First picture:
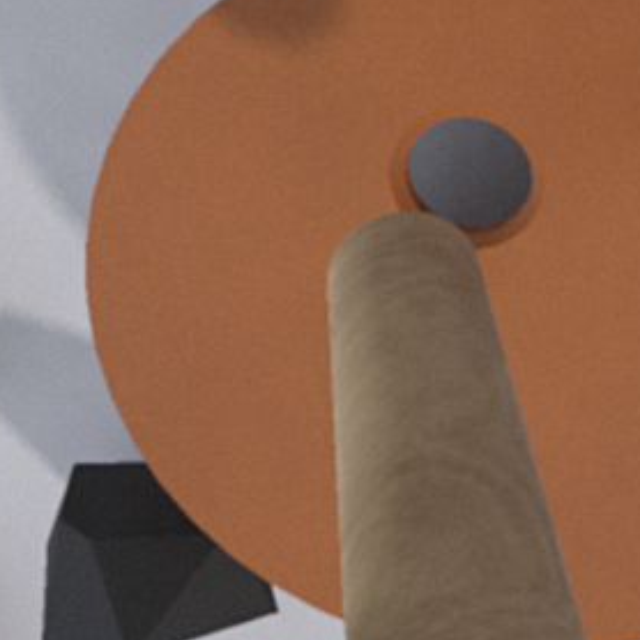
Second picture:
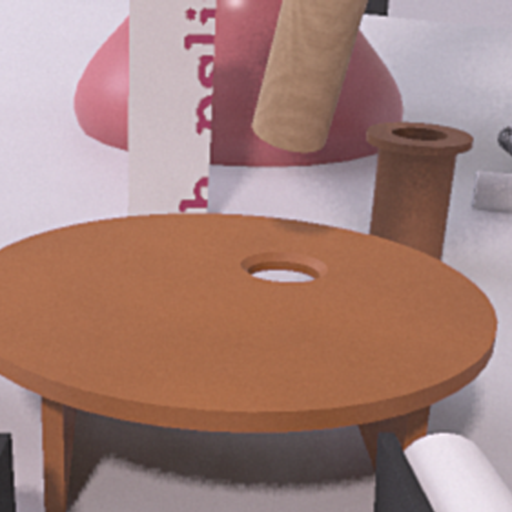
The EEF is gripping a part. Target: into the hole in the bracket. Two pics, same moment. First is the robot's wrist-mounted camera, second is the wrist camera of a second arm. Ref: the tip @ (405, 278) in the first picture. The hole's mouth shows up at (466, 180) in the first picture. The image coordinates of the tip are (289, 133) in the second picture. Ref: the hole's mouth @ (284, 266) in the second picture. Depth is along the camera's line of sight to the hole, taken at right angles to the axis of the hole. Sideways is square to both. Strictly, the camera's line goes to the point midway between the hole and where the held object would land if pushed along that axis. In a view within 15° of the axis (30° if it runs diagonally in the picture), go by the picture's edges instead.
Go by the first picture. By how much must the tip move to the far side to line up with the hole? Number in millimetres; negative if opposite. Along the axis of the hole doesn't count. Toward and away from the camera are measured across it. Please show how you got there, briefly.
The first picture: tip at (405, 278), hole at (466, 180)
The second picture: tip at (289, 133), hole at (284, 266)
Let g be the gap along the axis, d the offset away from the first picture's camera, and s the offset to the right in the first picture
s ≈ -0.8 mm
In the first picture it looks 9.4 mm out along the axis: 0.4 g + 0.92 d + 0.01 s = 9.4
In the second picture it looks 21.0 mm out along the axis: 0.94 g - 0.08 d - 0.32 s = 21.0
Solving: g = 22.1 mm, d = 0.6 mm
Answer: -0.6
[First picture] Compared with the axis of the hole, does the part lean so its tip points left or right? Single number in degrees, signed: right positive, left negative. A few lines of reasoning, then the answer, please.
Tip at (405, 278)
30 mm back along its center line: (438, 473)
If it were straight, that would be at (297, 481)
The difference has a component of 121.1 px right
At about 16.21 px/mm, that's 121.1 / 16.21 = 7.5 mm
Its rear end leans asin(7.5 / 30) = 14° that way, so its tip points left
Answer: -14
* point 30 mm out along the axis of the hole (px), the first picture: (395, 318)
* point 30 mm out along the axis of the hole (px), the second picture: (298, 82)
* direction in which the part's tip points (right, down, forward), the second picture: [-0.19, 0.73, 0.65]
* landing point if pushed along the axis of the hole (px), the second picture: (279, 265)
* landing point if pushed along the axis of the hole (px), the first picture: (456, 182)
